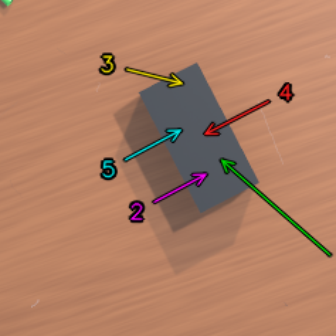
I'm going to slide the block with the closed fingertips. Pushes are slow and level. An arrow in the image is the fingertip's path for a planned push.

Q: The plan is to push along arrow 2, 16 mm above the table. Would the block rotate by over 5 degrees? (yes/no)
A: yes
